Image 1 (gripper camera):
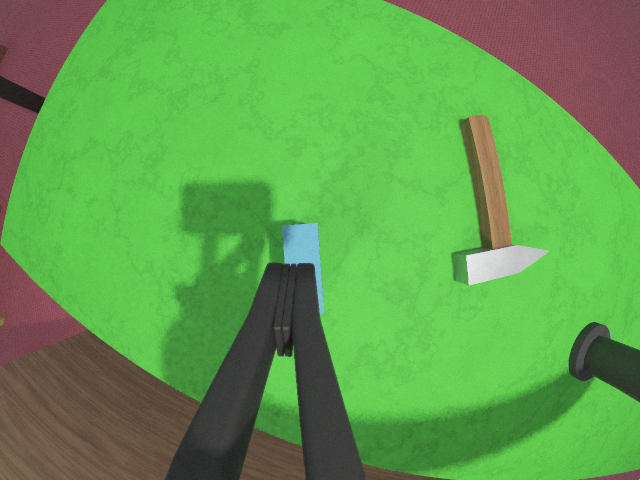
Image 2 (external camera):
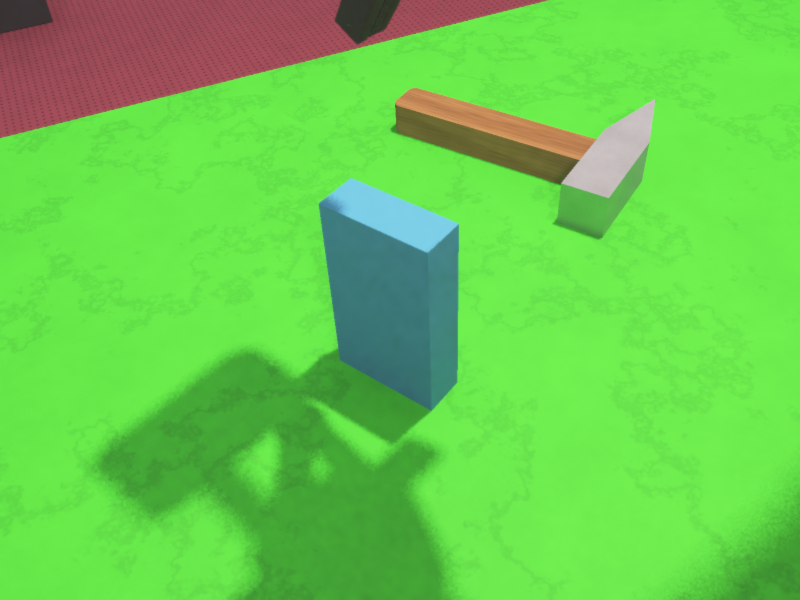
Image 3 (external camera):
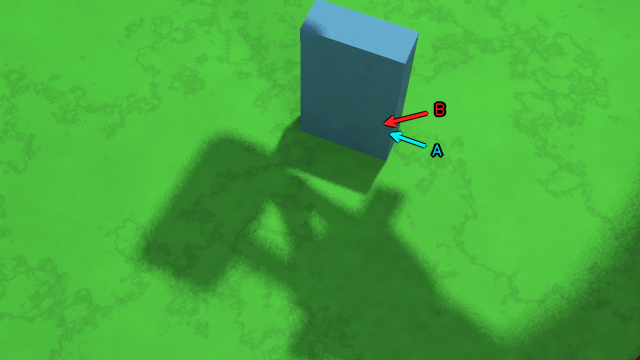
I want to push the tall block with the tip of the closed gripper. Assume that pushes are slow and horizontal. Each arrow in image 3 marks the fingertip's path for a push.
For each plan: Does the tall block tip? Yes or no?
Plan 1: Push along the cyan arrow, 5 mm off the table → No
